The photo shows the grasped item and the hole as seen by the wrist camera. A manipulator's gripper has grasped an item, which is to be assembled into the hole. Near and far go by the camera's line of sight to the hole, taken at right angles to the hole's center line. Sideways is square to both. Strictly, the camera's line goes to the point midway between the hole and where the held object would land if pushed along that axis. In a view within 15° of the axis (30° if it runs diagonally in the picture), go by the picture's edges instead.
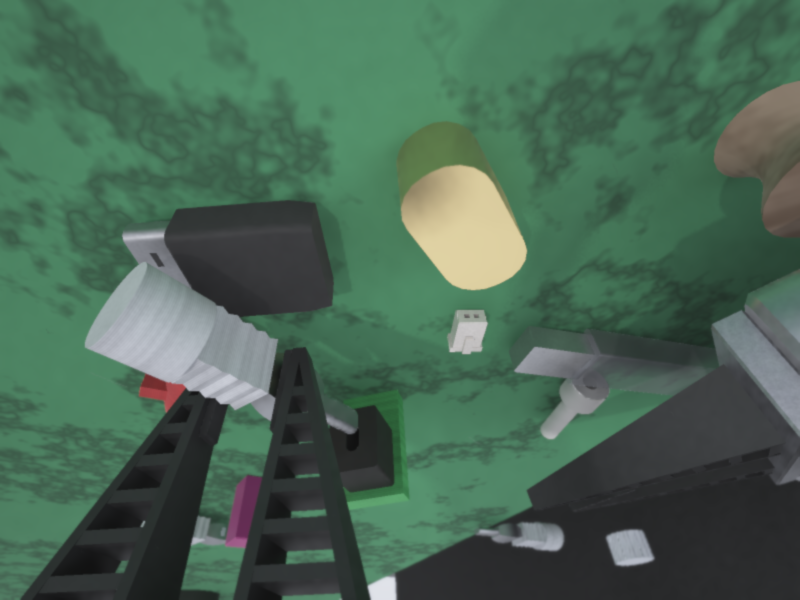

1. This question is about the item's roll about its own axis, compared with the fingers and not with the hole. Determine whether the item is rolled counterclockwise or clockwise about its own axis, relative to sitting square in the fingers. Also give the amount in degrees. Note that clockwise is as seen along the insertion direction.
Counterclockwise, 2°

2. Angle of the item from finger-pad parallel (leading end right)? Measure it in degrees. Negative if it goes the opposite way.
30

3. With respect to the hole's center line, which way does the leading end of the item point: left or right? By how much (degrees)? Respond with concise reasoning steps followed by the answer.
Leading end at (353, 422)
50 mm back along its center line: (209, 349)
If it were straight, that would be at (273, 323)
The difference has a component of 68.0 px left
At about 4.73 px/mm, that's 68.0 / 4.73 = 14.4 mm
Its rear end leans asin(14.4 / 50) = 17° that way, so its leading end points right
=> Right, 17°

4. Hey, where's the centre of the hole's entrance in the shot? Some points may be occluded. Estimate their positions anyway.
(352, 438)

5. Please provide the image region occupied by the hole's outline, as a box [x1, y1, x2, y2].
[346, 426, 358, 450]

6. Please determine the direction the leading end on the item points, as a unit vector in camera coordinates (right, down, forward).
[0.60, 0.52, 0.61]

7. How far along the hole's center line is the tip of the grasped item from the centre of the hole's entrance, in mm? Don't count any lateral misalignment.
10.3 mm

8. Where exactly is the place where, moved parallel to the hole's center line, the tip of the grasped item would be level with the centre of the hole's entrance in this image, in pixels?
(364, 436)

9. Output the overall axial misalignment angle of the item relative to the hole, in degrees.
21°
